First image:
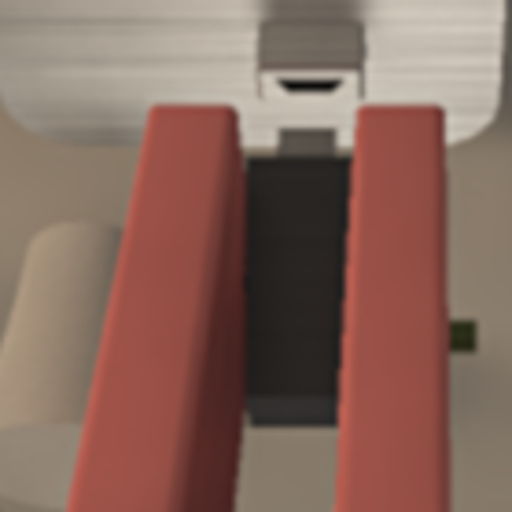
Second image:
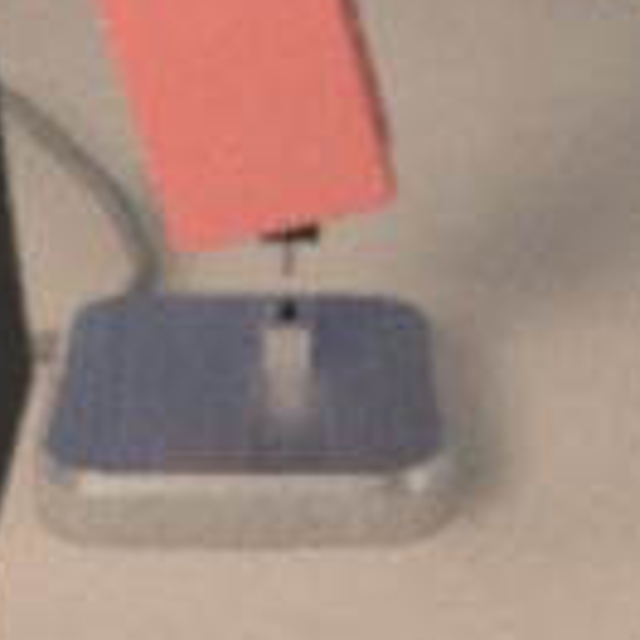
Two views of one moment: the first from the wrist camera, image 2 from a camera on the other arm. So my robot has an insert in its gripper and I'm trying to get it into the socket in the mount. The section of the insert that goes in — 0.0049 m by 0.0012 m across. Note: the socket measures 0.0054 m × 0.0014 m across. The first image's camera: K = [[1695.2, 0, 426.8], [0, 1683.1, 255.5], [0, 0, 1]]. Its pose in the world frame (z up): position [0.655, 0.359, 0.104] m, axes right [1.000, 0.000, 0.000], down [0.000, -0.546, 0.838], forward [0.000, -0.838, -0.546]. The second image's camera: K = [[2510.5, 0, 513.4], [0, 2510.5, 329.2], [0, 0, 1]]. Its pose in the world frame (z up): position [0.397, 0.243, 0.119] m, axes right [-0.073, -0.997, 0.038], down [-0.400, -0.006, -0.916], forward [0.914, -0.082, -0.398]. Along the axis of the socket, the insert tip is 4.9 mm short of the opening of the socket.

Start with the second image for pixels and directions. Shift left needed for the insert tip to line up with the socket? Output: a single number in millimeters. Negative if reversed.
0
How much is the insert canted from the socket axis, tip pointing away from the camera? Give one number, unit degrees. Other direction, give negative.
0.0
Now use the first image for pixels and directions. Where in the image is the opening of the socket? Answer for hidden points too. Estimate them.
[310, 86]
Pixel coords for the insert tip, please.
[308, 131]
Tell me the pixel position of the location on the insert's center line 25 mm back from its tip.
[295, 390]
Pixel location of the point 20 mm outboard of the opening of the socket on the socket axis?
[300, 281]
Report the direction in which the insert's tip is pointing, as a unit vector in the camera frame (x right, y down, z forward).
[0.00, -0.84, 0.55]
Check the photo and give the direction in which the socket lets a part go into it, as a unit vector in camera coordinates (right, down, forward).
[0.00, -0.84, 0.55]
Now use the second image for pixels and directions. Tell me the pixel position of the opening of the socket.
[288, 311]
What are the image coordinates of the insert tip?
[288, 268]
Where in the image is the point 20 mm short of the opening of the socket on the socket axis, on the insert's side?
[289, 134]
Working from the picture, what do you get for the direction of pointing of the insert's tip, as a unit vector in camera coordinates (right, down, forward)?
[-0.04, 0.92, 0.40]
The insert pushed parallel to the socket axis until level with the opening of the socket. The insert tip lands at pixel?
[288, 311]
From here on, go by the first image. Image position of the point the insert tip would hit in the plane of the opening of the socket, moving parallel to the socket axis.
[310, 86]
